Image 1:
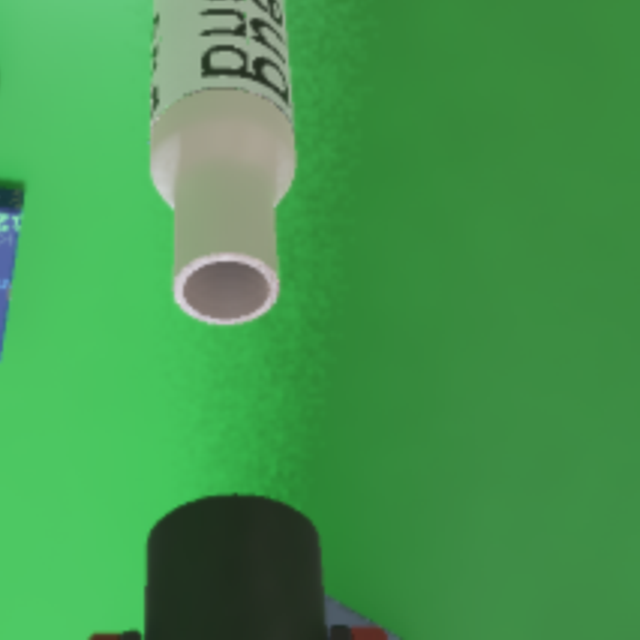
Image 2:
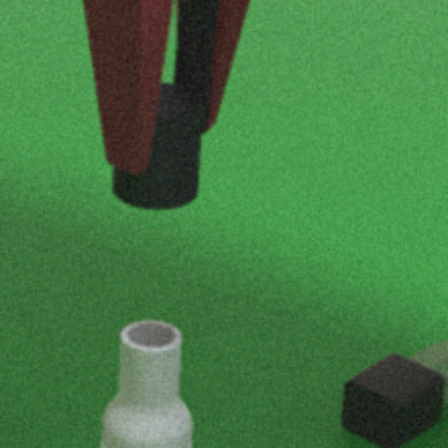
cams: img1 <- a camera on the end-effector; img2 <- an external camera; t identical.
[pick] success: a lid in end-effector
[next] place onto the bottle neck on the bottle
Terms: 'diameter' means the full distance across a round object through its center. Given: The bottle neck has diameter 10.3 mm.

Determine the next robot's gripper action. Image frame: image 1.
It's lined up and straight, so push it straight on.
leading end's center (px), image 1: [233, 543]
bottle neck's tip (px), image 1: [226, 290]
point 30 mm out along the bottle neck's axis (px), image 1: [234, 579]
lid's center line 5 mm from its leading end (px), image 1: [234, 600]
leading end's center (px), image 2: [155, 191]
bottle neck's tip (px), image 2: [151, 335]
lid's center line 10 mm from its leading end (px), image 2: [157, 136]
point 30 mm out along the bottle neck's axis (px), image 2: [158, 176]
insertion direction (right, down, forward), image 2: [-0.01, 0.89, 0.46]
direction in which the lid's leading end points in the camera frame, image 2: [-0.01, 0.89, 0.46]
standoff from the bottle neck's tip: 27.1 mm
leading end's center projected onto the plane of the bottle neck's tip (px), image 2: [148, 334]
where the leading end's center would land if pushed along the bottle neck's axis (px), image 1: [226, 287]
